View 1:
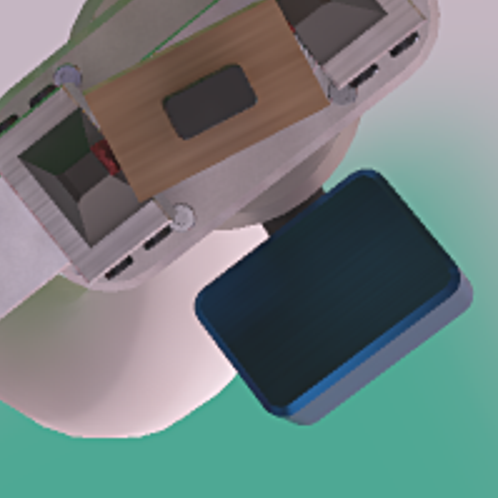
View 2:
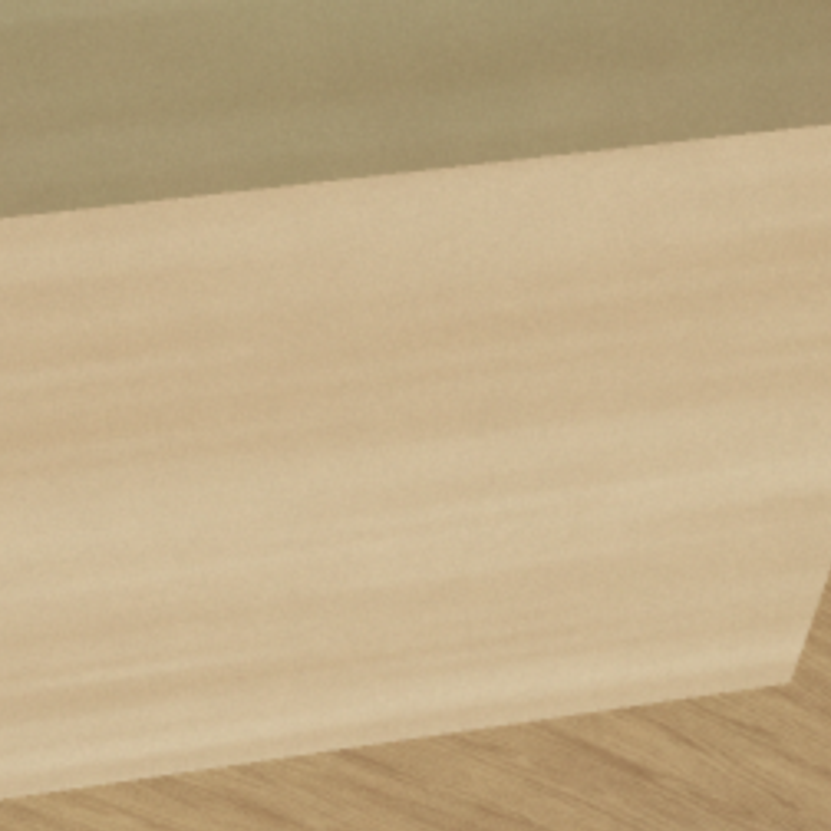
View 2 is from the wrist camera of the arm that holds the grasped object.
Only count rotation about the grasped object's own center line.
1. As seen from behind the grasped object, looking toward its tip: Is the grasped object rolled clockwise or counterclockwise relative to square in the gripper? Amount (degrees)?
counterclockwise, 11.5°

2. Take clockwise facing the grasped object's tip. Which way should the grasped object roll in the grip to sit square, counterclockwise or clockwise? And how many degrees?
counterclockwise, 11.5°
